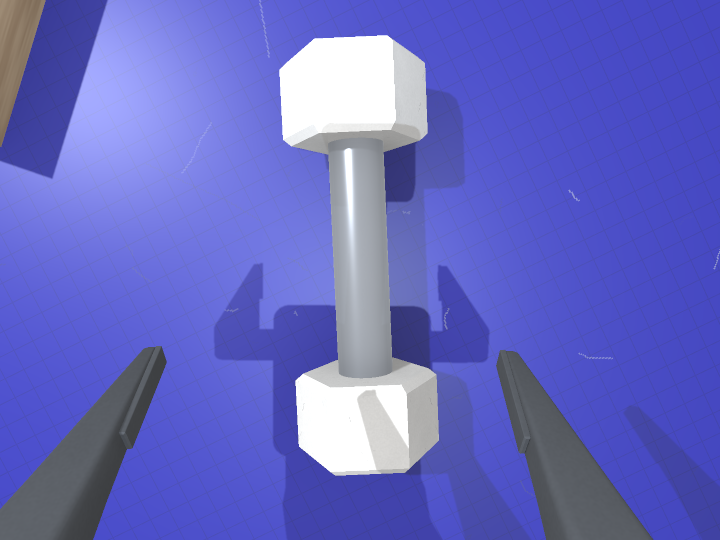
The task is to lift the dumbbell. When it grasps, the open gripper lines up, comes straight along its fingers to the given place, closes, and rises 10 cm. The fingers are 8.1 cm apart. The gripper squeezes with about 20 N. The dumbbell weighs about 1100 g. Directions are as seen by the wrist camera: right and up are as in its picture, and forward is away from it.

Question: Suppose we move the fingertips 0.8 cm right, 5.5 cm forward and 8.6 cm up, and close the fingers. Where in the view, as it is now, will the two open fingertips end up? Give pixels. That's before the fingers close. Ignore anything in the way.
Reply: [246, 82] and [478, 85]

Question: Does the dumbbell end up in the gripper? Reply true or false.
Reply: false
